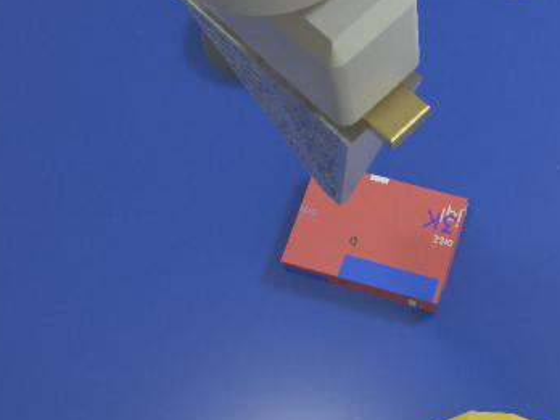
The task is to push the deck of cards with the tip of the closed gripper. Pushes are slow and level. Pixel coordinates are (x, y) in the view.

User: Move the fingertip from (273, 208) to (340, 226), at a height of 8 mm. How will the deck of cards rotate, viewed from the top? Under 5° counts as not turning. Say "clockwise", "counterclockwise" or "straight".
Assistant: straight
